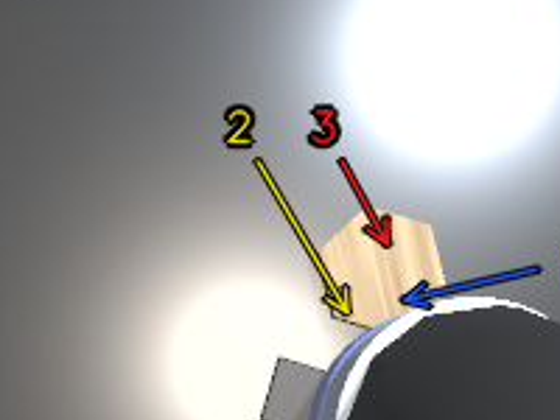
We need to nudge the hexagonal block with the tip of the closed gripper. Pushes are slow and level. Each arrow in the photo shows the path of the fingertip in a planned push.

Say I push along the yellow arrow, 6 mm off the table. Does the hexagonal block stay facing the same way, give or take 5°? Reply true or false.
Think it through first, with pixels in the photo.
The push goes from (257, 161) to (347, 312).
In the photo, it goes mostly down.
The center of mass is at (380, 272).
The push's line passes left of the center of mass.
Pushing down, left of the center of mass, turns it counterclockwise.
Answer: false
